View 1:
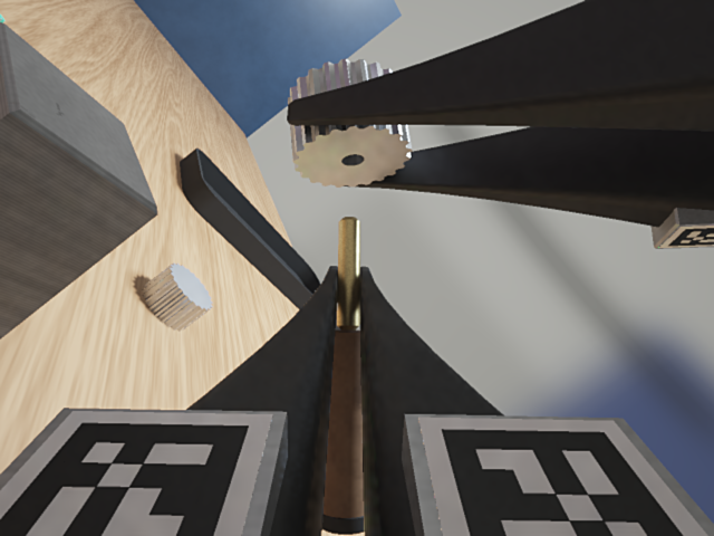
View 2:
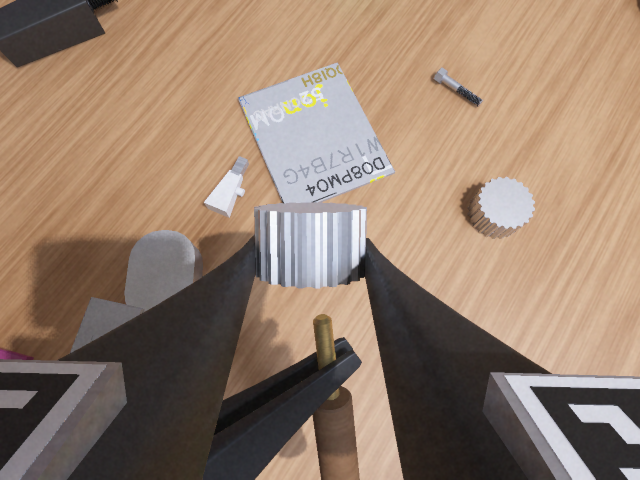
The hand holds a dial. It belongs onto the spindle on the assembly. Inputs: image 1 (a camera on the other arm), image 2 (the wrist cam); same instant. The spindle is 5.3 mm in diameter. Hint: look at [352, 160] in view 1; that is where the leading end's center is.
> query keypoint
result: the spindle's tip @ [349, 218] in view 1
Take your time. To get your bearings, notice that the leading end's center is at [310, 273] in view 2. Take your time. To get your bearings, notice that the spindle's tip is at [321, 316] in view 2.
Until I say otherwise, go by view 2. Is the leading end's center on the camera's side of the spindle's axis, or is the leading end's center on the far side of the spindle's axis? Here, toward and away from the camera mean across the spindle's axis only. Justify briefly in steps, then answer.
View 2: leading end at [310, 273], spindle at [321, 316]
View 1: leading end at [352, 160], spindle at [349, 218]
Let g be the gap along the axis, d the offset away from view 2's camera, and s the offset to the right in view 2
s ≈ -1.6 mm
In view 2 it looks 11.6 mm out along the axis: 0.87 g + 0.49 d = 11.6
In view 1 it looks 0.6 mm across the axis (right is positive): -0.97 d + 0.23 s = 0.6
Solving: g = 13.9 mm, d = -1.0 mm
Final answer: Camera's side
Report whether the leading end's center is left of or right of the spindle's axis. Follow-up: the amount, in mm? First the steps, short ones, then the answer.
Leading end at [310, 273], spindle at [321, 316]
Gap along the axis ≈ 13.9 mm
Pushed straight on, it lands at [316, 319]
Its miss has a component of 5.9 px left
Scale that way ≈ 3.64 px/mm
Offset = 5.9 / 3.64 = 1.6 mm
Final answer: Left, 1.6 mm
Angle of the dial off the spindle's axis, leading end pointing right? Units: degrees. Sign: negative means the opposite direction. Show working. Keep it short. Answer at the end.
Leading end at [310, 273]
10 mm back along its center line: [310, 235]
If it were straight, that would be at [306, 237]
The difference has a component of 4.4 px right
At about 3.88 px/mm, that's 4.4 / 3.88 = 1.1 mm
Its back end leans asin(1.1 / 10) = 6° that way, so its leading end points left
Final answer: -6
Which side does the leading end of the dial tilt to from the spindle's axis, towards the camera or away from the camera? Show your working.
Leading end at [310, 273]
10 mm back along its center line: [310, 235]
If it were straight, that would be at [306, 237]
The difference has a component of 1.9 px away from the camera
At about 1.22 px/mm, that's 1.9 / 1.22 = 1.6 mm
Its back end leans asin(1.6 / 10) = 9° that way, so its leading end points towards the camera
Final answer: Towards
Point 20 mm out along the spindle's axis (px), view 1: [350, 139]
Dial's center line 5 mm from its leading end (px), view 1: [350, 142]
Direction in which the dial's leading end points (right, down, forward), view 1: [0.12, 0.95, -0.28]
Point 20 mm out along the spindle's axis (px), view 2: [314, 249]
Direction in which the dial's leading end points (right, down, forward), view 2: [0.00, 0.99, 0.17]
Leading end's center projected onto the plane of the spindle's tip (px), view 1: [352, 216]
